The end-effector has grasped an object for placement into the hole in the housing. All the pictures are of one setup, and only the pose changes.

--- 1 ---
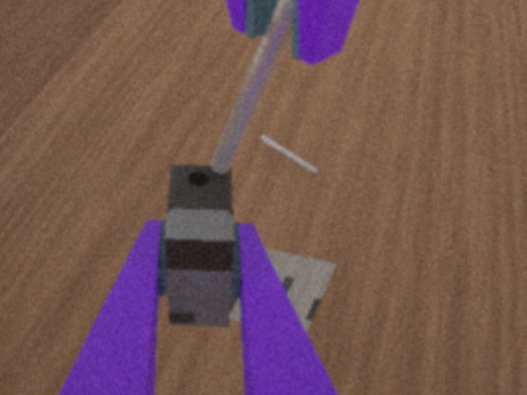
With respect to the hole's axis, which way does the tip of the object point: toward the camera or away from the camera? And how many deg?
Away, 15 degrees
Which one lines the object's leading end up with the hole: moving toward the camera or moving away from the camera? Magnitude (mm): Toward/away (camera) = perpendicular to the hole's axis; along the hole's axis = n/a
Toward, 3.8 mm
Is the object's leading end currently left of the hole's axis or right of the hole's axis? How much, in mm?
Right, 4.6 mm
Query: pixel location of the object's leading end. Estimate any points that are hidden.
x=219, y=166
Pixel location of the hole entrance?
x=198, y=178
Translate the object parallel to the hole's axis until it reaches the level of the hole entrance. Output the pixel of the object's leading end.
x=219, y=168

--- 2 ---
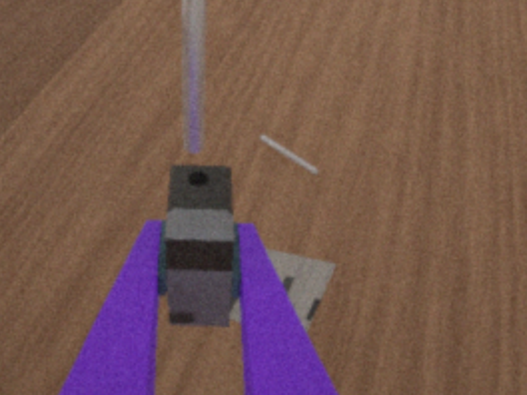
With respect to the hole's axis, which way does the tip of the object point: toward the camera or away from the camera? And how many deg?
Away, 1 degree
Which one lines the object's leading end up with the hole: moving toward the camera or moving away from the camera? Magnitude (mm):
Away, 2.3 mm
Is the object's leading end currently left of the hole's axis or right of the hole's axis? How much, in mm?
Left, 1.1 mm
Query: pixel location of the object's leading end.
x=194, y=147
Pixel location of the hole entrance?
x=198, y=178
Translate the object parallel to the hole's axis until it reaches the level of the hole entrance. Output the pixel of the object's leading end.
x=193, y=185

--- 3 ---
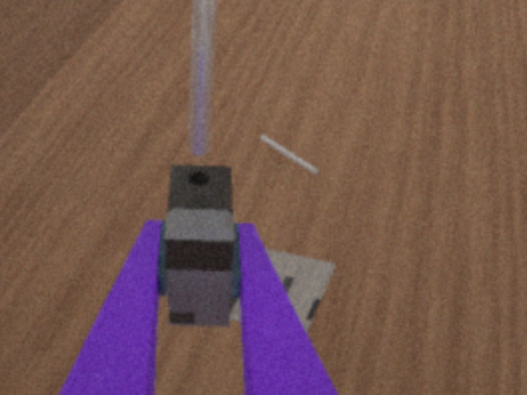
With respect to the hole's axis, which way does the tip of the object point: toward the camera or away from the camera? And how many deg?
0 degrees
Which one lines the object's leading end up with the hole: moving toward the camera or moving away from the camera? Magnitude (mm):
0.0 mm
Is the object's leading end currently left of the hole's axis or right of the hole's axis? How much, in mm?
0.0 mm
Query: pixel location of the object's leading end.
x=199, y=150
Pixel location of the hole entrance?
x=198, y=178
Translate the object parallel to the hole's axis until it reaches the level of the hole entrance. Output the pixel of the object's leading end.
x=198, y=178

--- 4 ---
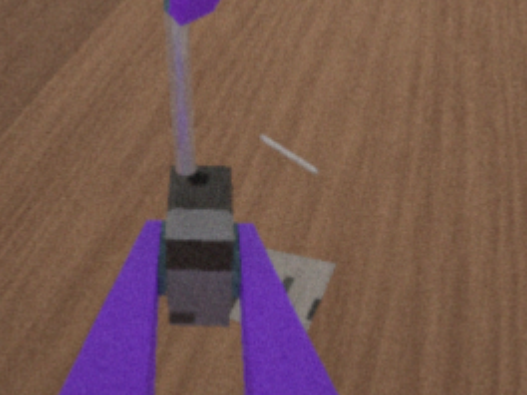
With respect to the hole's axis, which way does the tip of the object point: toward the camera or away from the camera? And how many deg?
Away, 3 degrees
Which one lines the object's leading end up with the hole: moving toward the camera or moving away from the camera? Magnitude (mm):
Away, 2.5 mm
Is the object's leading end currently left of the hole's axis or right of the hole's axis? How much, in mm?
Left, 2.7 mm
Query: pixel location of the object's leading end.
x=186, y=169
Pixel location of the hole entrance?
x=198, y=178
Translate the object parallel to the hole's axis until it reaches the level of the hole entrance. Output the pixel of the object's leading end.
x=185, y=186

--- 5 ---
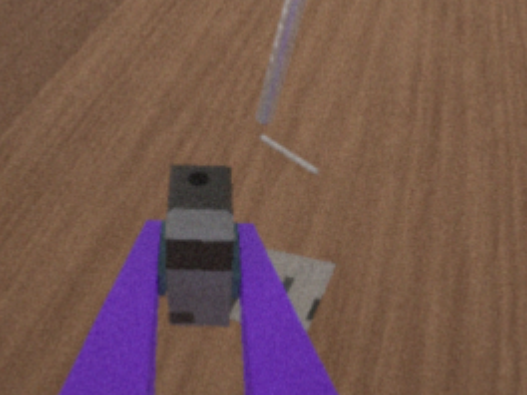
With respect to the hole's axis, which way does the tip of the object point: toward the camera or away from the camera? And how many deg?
Away, 6 degrees
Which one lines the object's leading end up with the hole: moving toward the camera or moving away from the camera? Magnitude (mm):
Toward, 16.8 mm
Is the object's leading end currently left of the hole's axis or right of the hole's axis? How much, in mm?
Right, 14.1 mm
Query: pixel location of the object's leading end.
x=264, y=119
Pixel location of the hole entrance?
x=198, y=178
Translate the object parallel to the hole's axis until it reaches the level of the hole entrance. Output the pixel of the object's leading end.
x=262, y=137
